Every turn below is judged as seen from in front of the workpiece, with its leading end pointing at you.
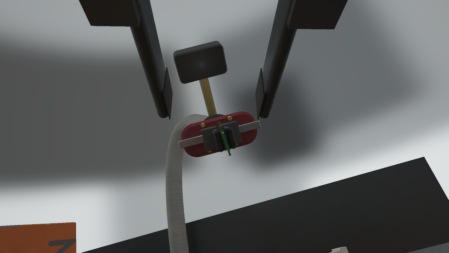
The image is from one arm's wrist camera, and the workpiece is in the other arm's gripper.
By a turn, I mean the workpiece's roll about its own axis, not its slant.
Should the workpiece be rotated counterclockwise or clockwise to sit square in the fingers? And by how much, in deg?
5° clockwise

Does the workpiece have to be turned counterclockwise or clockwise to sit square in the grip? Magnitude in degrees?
5° clockwise
